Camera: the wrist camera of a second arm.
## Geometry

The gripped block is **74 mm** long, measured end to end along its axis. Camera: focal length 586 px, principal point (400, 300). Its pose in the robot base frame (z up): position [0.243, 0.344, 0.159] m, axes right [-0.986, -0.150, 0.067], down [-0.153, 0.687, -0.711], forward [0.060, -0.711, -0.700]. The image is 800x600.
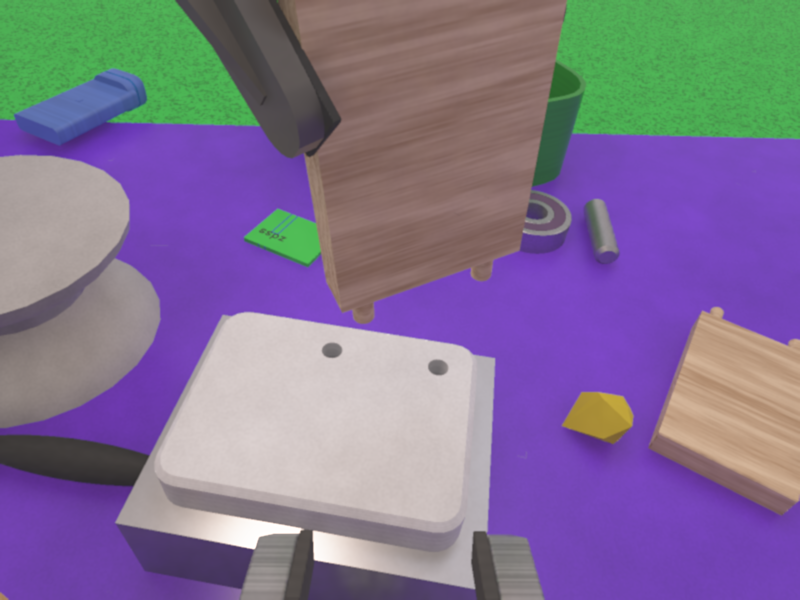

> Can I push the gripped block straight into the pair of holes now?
Not yet. Tilt the gripped block's top 5° to the right and 5° away from the viewer, pivoting on its tip. Roll it 33° clockwise, as seen from its top. Shift the gripped block 7.8 mm to the left and 6.3 mm away from the viewer. Then push it straight in.
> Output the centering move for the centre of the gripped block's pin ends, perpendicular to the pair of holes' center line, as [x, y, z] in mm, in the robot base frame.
[8.2, -5.8, 0.0]
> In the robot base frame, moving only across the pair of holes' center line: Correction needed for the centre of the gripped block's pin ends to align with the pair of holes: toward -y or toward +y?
-y
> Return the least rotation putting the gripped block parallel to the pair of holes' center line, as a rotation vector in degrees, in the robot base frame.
[6, -4, 0]
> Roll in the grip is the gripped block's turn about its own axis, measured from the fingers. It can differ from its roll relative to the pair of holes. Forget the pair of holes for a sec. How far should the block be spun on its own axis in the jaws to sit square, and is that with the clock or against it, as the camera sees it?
15 degrees against the clock
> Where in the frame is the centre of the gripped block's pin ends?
(424, 295)
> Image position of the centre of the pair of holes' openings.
(384, 358)
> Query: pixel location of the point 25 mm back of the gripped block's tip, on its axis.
(425, 208)
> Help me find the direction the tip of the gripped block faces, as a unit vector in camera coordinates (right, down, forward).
[0.02, 0.65, 0.76]
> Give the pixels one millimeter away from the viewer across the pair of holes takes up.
2.9
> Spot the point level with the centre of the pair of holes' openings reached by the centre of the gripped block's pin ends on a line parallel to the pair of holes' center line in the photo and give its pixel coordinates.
(412, 380)
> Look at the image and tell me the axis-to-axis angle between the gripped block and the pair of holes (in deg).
7
